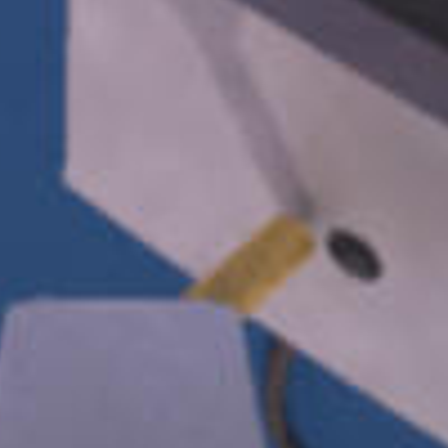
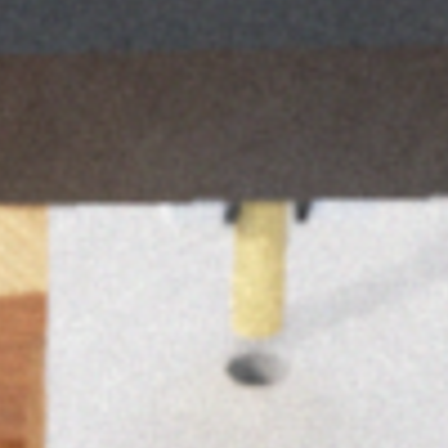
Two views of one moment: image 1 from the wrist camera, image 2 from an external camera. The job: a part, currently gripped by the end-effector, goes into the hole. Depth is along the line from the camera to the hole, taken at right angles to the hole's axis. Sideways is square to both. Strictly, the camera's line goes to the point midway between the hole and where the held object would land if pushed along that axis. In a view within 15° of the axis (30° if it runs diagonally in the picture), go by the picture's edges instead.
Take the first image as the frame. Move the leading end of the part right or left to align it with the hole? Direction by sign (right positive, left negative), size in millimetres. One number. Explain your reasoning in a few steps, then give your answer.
Tip at (293, 236), hole at (353, 255)
Gap along the axis ≈ 1.4 mm
Pushed straight in, it lands at (305, 225)
Its miss has a component of 55.2 px left
Scale that way ≈ 13.28 px/mm
Offset = 55.2 / 13.28 = 4.2 mm
So: 4.2
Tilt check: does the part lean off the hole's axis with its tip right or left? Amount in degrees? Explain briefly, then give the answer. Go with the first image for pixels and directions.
Tip at (293, 236)
10 mm back along its center line: (203, 316)
If it were straight, that would be at (203, 316)
The difference has a component of 0.0 px right
At about 14.0 px/mm, that's 0.0 / 14.0 = 0.0 mm
Its back end leans asin(0.0 / 10) = 0° that way
So: 0 degrees
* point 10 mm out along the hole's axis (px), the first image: (265, 338)
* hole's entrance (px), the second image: (258, 370)
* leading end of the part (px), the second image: (257, 323)
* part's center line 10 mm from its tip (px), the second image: (261, 215)
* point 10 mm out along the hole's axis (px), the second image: (262, 261)
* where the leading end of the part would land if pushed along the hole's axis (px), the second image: (256, 338)
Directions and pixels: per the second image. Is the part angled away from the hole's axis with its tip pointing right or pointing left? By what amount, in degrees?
0 degrees
